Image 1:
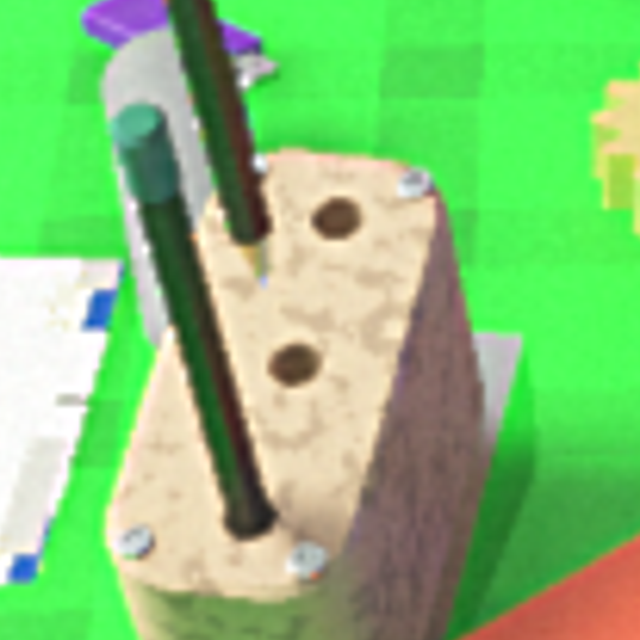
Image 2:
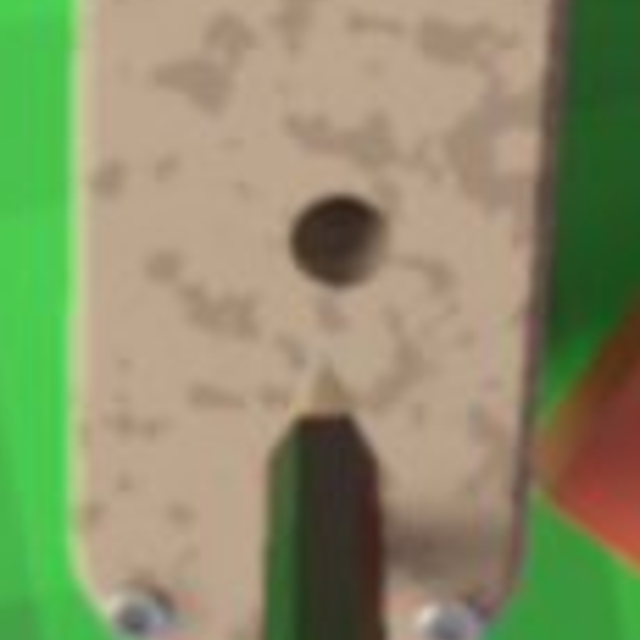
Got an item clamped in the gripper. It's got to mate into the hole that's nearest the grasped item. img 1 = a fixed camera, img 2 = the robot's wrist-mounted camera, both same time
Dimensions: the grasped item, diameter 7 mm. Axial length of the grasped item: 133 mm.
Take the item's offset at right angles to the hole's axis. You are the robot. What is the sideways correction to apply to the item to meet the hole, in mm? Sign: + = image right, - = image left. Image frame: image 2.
+1.4 mm
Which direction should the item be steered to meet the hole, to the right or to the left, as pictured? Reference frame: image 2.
It should be steered to the right.
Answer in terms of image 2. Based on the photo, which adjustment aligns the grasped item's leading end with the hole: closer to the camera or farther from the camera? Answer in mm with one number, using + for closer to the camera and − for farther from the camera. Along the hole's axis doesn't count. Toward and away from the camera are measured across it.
-0.1
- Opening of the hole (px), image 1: (295, 364)
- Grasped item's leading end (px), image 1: (264, 286)
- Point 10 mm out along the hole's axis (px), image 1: (284, 323)
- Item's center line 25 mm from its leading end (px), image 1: (235, 175)
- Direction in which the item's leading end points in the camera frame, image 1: [0.03, 0.63, 0.78]
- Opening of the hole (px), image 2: (340, 241)
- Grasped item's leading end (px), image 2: (322, 357)
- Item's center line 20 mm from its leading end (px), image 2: (323, 512)
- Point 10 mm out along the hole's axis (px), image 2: (342, 302)
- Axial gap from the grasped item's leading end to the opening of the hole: 18.4 mm
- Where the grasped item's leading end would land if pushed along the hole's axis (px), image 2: (321, 240)
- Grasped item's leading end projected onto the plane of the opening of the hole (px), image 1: (285, 363)
